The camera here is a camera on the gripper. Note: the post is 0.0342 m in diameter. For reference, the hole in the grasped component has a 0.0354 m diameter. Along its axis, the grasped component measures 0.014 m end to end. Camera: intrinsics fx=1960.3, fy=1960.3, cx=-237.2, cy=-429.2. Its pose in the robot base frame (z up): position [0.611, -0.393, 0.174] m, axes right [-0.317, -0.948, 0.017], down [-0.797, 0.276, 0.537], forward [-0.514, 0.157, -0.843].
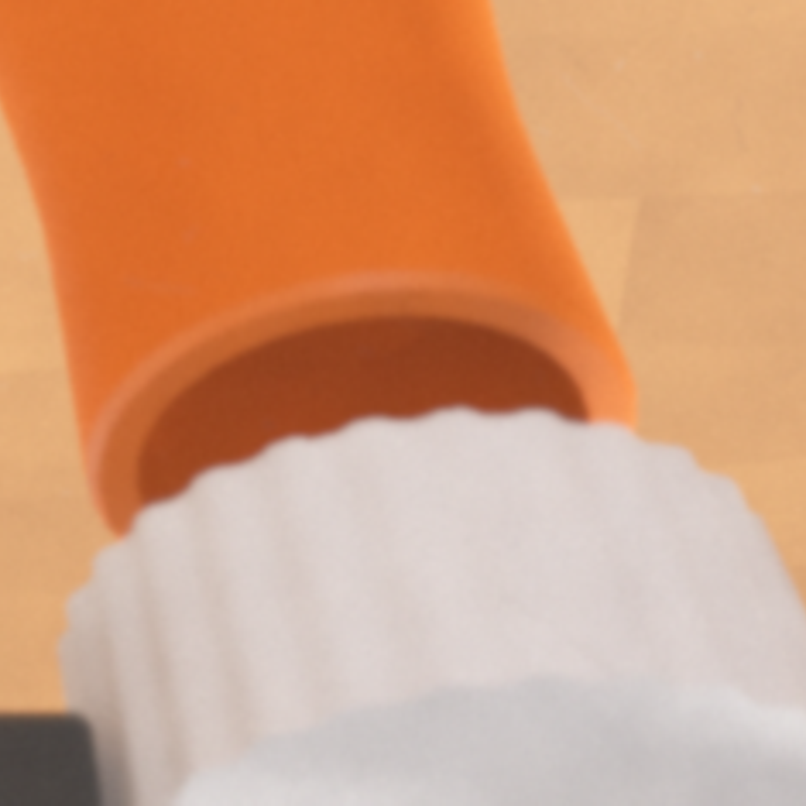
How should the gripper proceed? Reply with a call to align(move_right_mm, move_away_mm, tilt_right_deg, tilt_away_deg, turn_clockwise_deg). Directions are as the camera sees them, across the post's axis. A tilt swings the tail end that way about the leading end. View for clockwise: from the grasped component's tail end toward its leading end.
align(0.1, 0.3, 0, 0, 0)
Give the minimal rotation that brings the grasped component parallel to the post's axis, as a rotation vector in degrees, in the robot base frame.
[0, 0, 0]
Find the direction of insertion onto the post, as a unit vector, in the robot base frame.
[0.00, 0.00, -1.00]
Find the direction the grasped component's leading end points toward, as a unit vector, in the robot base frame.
[0.00, 0.00, -1.00]
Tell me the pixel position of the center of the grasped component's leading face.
(410, 626)
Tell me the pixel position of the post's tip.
(361, 458)
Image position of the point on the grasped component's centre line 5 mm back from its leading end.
(436, 715)
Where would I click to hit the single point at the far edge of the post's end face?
(402, 596)
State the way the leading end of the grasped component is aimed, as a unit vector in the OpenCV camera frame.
[-0.02, -0.54, 0.84]
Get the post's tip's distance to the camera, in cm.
13.9 cm
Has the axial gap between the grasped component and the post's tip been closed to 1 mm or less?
No
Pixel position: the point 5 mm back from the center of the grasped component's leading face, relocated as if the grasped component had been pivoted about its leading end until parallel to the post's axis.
(436, 715)
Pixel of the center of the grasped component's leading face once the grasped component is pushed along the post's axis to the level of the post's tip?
(359, 456)
